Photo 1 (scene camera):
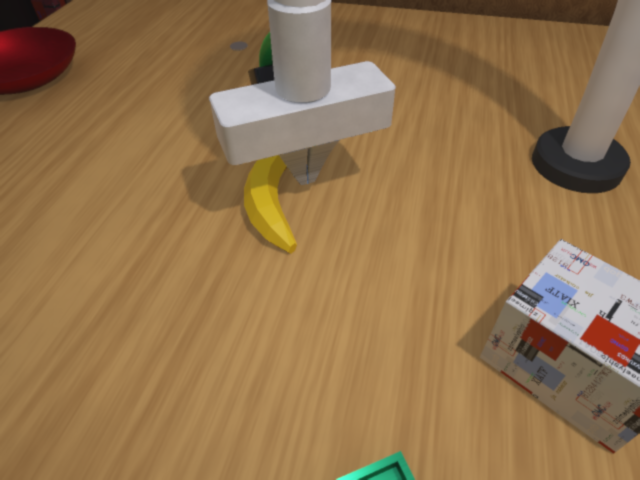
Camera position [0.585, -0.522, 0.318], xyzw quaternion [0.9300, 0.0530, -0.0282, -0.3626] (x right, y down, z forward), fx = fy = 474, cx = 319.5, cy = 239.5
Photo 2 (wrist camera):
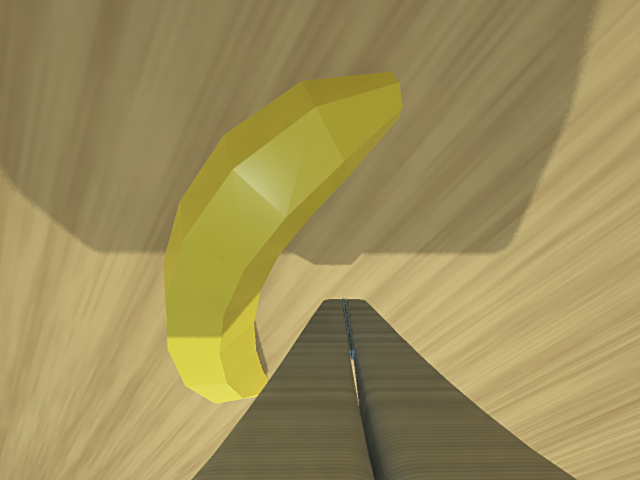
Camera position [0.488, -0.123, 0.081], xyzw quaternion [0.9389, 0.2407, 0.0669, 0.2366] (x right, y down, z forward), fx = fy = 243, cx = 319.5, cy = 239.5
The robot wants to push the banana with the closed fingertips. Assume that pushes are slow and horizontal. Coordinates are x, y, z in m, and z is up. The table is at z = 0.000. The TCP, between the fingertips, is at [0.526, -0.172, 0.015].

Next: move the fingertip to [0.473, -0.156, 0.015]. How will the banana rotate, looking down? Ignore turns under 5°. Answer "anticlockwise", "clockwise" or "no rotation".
anticlockwise

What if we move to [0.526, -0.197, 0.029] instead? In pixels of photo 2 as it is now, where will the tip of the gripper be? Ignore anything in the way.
[310, 377]
